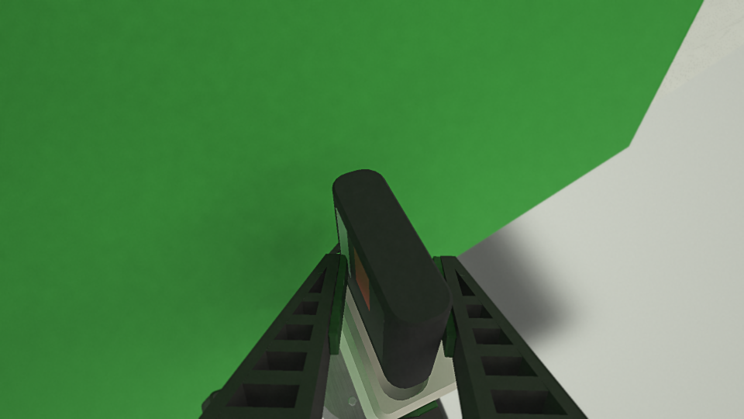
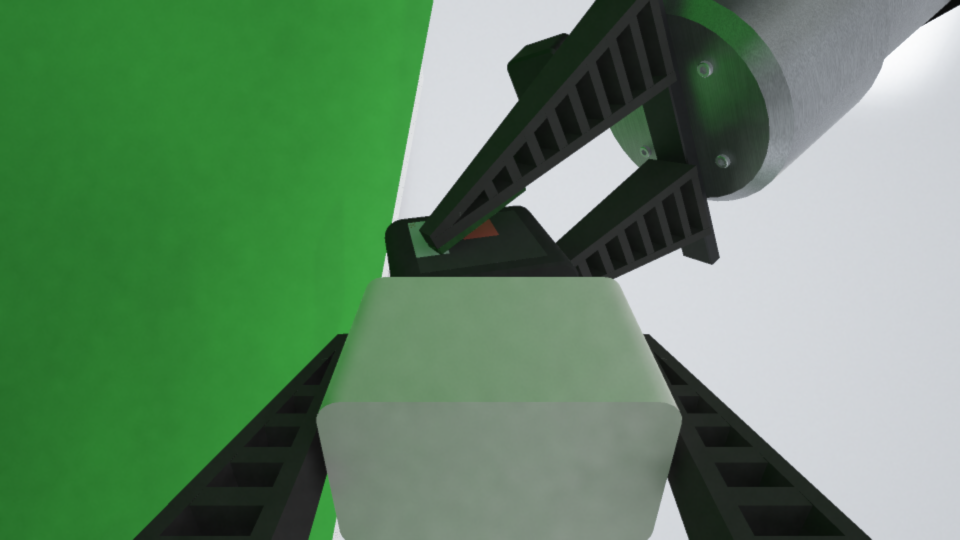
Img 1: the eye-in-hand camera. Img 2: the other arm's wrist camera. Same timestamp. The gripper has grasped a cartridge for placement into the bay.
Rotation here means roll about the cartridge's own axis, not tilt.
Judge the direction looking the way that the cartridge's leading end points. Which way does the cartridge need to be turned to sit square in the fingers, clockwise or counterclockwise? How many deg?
23° clockwise
